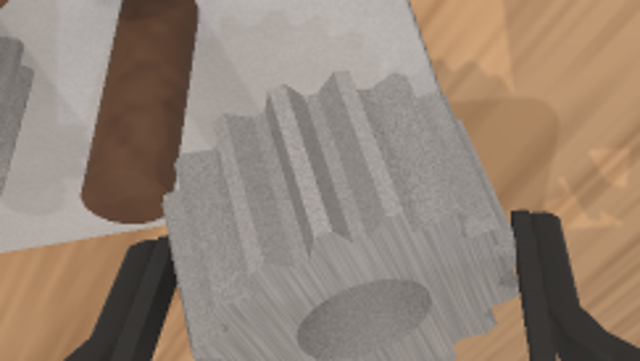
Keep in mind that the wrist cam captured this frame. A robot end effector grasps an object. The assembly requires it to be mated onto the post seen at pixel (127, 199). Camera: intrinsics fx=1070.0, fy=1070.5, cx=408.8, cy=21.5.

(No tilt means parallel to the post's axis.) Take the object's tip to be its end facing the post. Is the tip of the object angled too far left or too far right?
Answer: Too far left

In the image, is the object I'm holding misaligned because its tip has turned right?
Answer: No

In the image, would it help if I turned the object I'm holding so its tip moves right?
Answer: Yes

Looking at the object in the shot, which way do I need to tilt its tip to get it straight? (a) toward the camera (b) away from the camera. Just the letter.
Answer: a

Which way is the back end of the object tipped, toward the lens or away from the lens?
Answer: Toward the lens

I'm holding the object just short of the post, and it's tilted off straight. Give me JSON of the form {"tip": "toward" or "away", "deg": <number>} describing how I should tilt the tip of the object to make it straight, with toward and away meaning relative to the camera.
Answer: {"tip": "toward", "deg": 4}

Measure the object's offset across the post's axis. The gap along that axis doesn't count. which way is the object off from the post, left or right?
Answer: right

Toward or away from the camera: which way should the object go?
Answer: Away from the camera

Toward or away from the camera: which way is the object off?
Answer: Toward the camera

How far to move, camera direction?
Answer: 17 mm away from the camera.
